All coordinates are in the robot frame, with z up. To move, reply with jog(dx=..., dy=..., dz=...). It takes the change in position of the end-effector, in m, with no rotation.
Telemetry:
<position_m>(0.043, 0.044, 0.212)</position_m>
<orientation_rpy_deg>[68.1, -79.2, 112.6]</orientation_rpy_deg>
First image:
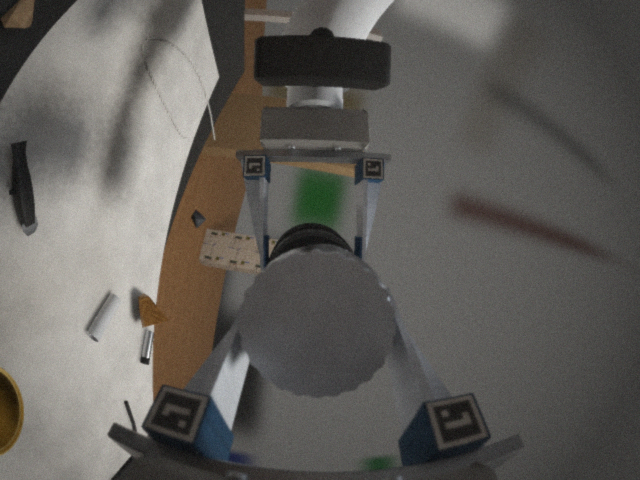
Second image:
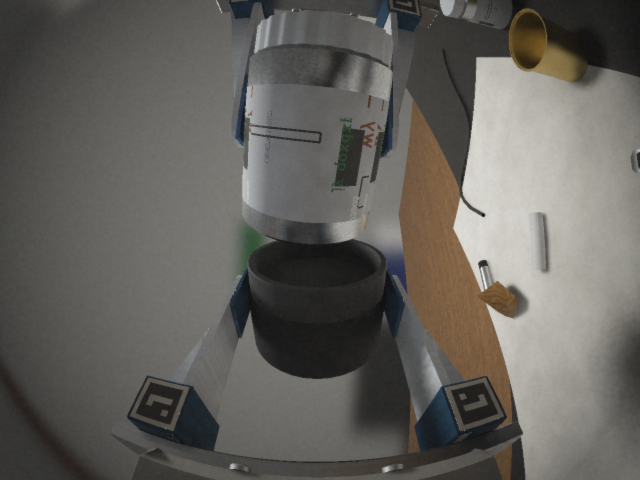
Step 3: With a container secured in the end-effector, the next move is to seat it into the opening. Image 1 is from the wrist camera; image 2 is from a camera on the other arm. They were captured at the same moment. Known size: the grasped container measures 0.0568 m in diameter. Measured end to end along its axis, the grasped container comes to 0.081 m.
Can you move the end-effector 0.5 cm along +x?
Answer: jog(dx=0.005, dy=0.000, dz=0.000)
